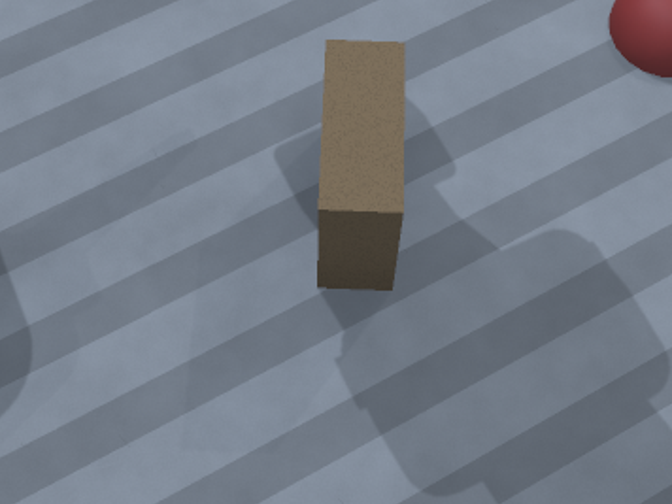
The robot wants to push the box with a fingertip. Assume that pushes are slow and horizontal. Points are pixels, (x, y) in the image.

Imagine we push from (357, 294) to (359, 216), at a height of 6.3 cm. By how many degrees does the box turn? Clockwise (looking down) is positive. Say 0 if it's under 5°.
0

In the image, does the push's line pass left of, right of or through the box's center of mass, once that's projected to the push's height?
Through it
